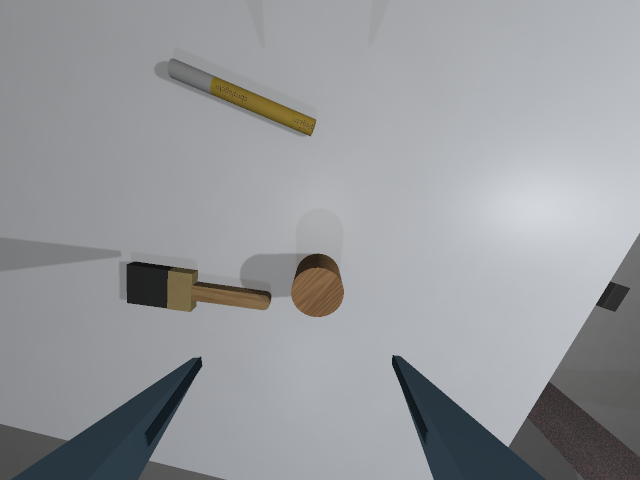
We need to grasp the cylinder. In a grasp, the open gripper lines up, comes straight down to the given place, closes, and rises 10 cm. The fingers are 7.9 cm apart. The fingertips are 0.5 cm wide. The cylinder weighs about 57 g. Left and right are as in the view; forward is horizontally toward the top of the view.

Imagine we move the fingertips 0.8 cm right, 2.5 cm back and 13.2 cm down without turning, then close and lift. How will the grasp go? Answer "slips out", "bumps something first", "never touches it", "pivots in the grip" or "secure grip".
secure grip

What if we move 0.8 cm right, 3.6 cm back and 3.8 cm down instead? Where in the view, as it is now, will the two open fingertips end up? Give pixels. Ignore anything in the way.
(252, 369) and (382, 368)

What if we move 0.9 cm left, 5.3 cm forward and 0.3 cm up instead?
(156, 236) and (377, 234)
